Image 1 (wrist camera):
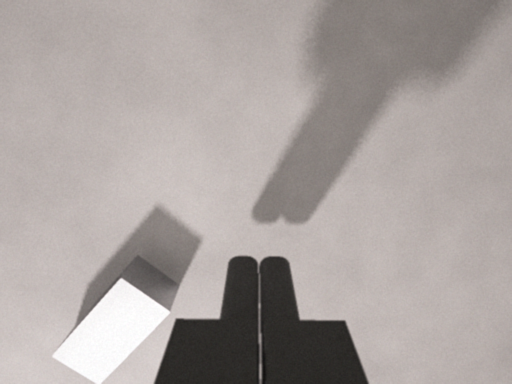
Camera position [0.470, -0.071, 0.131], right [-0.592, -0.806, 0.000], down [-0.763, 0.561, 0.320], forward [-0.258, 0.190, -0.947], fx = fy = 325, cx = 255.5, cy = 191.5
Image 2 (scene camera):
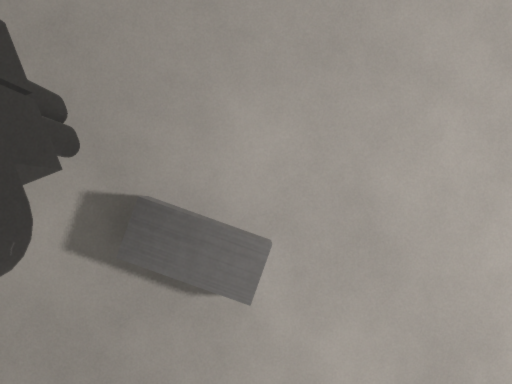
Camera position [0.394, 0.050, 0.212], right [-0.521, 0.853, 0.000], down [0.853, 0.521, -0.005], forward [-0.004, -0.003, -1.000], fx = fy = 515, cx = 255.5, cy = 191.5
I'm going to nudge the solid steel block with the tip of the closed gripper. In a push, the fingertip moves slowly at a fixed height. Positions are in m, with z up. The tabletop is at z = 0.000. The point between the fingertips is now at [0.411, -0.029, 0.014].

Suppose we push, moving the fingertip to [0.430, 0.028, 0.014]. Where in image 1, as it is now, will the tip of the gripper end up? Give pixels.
[125, 302]

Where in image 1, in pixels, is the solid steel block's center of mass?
[118, 319]

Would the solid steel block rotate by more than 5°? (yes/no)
yes

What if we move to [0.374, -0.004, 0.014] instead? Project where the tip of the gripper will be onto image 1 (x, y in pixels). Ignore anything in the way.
[262, 351]
